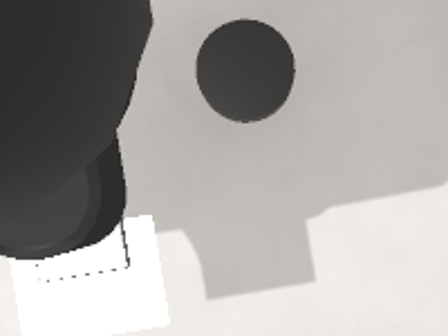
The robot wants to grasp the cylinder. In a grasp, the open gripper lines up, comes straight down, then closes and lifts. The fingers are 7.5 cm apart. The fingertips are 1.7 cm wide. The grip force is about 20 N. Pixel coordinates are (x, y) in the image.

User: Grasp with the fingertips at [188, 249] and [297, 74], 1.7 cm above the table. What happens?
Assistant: A finger hits the cylinder on the way in.
